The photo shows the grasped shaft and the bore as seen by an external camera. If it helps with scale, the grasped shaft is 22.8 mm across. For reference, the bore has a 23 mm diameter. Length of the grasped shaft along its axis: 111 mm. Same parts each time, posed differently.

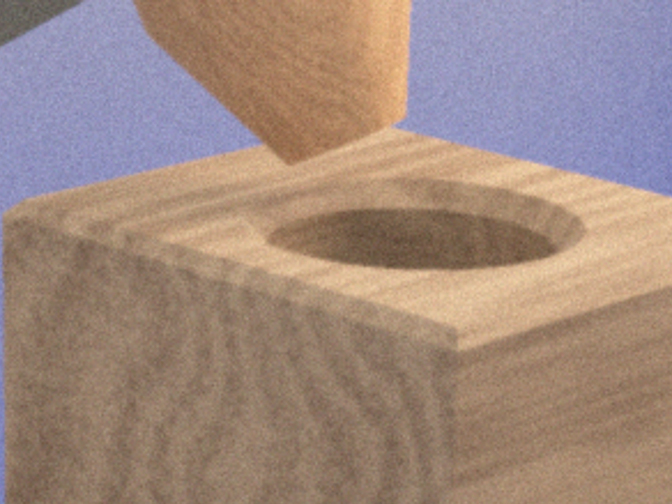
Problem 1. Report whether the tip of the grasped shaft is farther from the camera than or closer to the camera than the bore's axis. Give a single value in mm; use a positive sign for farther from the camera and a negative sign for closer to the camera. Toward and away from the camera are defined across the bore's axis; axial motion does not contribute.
6.6
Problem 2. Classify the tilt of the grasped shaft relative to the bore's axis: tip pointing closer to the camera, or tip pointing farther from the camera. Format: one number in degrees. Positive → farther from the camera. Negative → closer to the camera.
-10
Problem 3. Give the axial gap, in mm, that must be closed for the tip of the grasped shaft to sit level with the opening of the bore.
4.6 mm

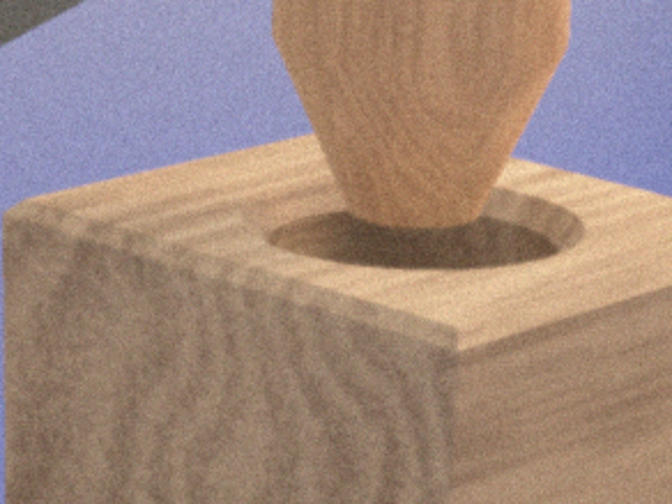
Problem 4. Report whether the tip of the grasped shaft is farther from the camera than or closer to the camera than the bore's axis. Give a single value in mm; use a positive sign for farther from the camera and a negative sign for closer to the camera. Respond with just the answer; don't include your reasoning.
0.0
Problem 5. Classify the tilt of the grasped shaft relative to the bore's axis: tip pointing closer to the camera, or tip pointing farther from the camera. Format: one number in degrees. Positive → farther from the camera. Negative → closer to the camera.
0
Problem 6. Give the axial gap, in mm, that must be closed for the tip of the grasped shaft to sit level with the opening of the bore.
0.9 mm

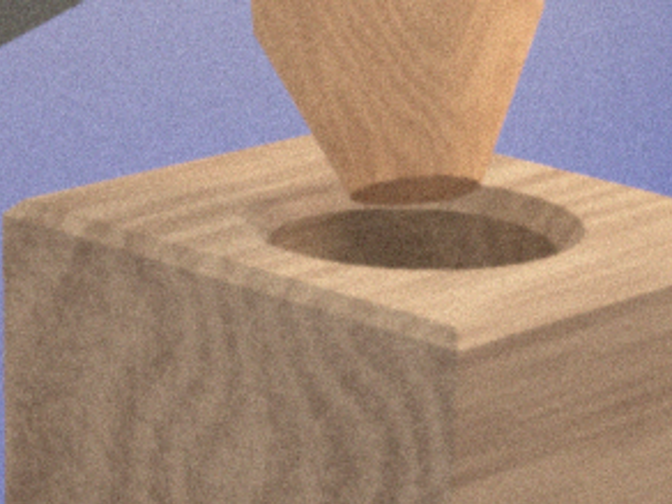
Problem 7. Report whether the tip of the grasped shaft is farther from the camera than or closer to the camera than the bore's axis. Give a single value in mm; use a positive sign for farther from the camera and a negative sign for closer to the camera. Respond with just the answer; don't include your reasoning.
-2.1
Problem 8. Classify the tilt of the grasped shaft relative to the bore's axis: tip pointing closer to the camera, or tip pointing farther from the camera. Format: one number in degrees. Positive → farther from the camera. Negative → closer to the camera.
-27
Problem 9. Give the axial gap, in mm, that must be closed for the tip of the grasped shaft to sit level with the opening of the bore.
3.1 mm

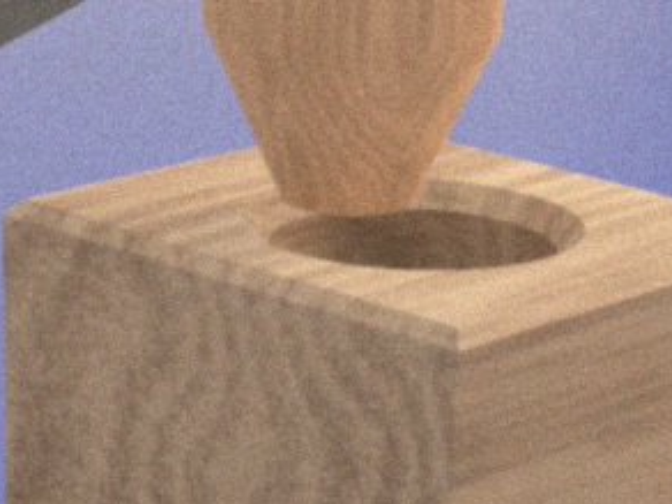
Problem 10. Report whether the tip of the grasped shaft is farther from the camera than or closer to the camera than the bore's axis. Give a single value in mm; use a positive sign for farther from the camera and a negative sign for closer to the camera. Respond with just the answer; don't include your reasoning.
-1.7
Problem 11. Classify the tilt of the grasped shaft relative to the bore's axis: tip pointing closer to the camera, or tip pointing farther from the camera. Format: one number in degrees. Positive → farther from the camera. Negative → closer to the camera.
0
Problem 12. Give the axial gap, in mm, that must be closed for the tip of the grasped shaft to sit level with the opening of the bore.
2.2 mm

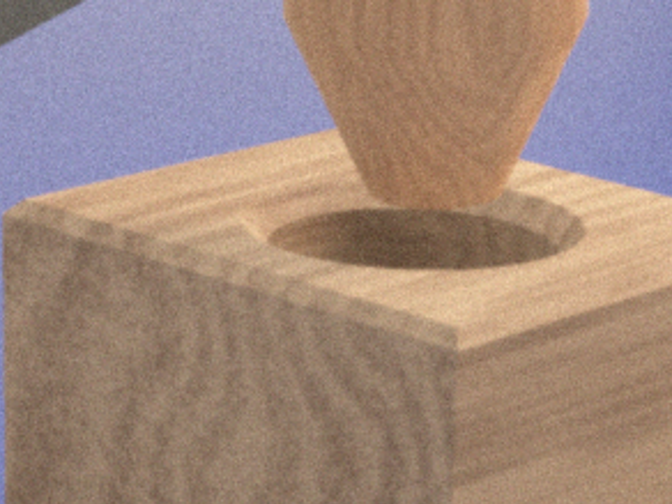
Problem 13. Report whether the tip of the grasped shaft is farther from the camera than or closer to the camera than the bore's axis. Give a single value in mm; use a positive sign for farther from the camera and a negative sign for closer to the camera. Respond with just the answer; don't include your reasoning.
-5.3
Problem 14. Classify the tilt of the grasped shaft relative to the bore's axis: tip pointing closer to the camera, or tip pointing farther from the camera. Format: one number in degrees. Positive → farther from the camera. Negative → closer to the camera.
1
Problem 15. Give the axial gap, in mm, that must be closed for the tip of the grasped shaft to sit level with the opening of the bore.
4.0 mm

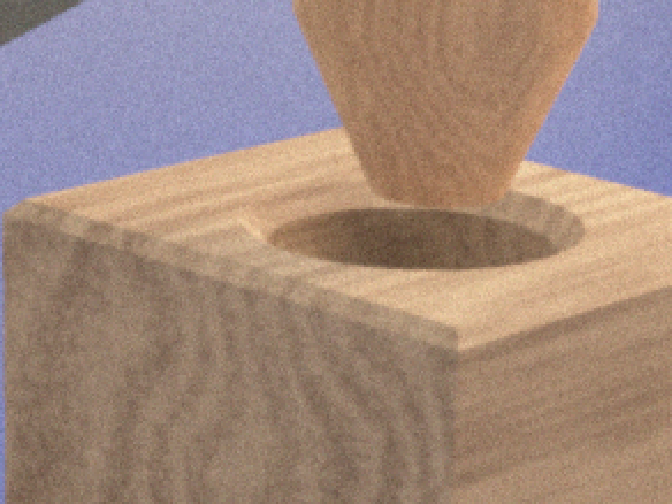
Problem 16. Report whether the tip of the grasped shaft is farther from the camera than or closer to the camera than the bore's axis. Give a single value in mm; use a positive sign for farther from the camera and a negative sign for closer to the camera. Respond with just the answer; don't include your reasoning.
-6.5
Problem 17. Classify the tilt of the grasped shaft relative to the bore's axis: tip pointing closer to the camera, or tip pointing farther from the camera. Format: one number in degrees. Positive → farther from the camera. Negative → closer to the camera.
0
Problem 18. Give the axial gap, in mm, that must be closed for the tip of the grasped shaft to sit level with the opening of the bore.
4.4 mm

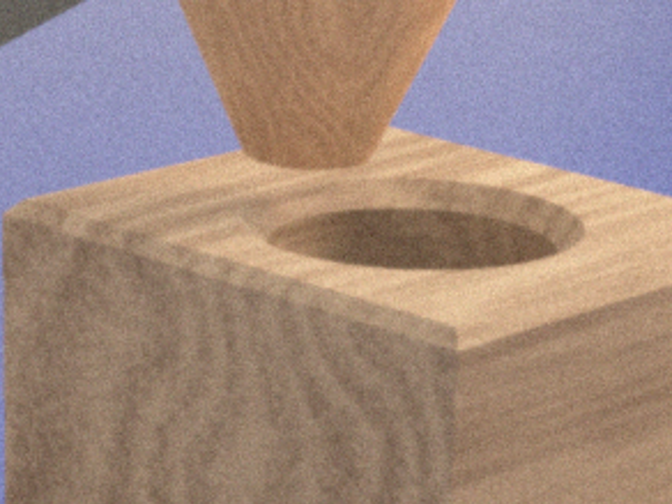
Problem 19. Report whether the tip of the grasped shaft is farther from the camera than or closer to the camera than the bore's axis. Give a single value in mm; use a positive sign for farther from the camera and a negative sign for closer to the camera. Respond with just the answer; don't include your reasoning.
4.5
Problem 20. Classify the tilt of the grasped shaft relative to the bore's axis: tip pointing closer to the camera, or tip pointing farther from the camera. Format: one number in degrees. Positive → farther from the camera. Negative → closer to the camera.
1
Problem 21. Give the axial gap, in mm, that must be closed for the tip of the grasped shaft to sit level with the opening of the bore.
4.1 mm

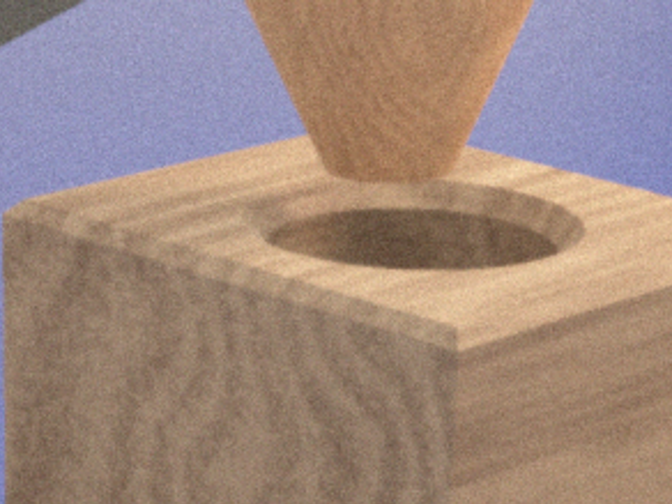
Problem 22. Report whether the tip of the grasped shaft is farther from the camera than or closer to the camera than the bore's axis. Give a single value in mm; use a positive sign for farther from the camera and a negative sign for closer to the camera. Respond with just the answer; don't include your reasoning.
4.0
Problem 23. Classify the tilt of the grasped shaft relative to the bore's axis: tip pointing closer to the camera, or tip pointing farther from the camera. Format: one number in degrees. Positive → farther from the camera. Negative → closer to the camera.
-1
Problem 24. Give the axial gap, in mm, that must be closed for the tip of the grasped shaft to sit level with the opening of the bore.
3.2 mm
